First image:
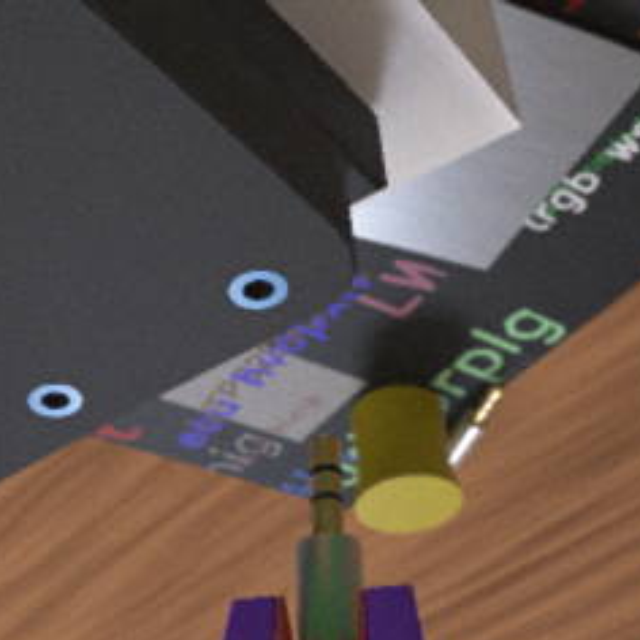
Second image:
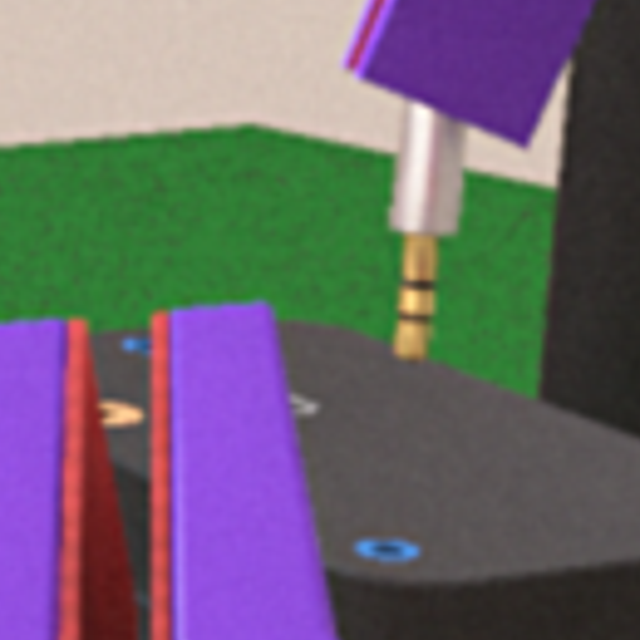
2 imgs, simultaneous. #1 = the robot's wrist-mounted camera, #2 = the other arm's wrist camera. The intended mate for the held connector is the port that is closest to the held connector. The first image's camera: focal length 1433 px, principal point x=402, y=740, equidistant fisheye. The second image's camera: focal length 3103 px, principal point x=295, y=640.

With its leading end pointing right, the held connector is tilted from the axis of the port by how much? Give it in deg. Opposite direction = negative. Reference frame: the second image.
-1
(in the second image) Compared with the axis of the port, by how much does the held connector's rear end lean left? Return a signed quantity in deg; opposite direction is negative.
-1
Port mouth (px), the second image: x=386, y=550
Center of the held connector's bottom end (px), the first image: x=325, y=441
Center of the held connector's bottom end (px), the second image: x=411, y=359
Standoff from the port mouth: 23 mm
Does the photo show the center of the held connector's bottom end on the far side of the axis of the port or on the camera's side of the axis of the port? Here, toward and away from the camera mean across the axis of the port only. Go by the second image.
Camera's side
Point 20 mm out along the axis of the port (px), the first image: x=268, y=426
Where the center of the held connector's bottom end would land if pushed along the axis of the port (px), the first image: x=309, y=280
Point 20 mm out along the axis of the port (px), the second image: x=399, y=375
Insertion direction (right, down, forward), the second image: [-0.06, 0.95, 0.31]
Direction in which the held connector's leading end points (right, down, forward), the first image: [-0.05, -0.91, 0.40]
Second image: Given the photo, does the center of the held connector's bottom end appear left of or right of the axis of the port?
Right
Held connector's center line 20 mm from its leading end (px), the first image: x=330, y=600
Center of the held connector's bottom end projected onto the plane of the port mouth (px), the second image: x=395, y=565
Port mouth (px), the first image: x=258, y=289
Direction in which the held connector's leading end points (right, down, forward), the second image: [-0.09, 0.96, 0.25]
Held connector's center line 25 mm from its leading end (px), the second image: x=434, y=125
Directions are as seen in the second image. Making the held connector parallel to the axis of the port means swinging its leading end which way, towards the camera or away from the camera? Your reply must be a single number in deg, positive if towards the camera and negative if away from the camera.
-3
